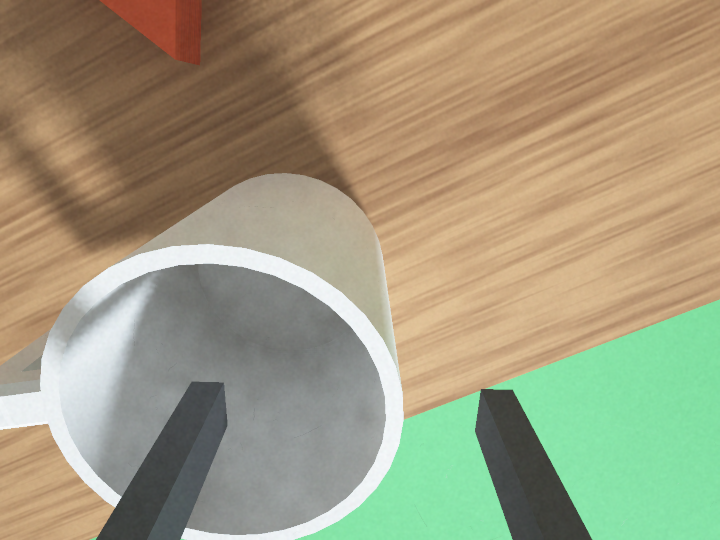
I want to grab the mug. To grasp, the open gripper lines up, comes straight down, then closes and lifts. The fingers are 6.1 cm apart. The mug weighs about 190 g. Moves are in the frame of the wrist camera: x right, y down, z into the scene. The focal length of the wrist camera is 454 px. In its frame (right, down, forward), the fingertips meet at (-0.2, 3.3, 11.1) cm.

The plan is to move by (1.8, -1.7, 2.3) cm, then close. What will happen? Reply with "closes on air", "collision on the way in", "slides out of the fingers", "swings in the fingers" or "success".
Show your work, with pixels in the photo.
Open fingertips: (310, 322) and (518, 328)
Their height above the table: 4.0 cm
Way in: clear.
The fingers overlap it by 4.5 cm from their tips.
Width at the pads: 0.3 cm
Once gripped, the pads press on it about 10° from head-on.
Weight: about 190 g
Center of mass: (249, 314), 4.0 cm horizontally from the middle of where it's gripped
The pads can hold that.
Answer: success
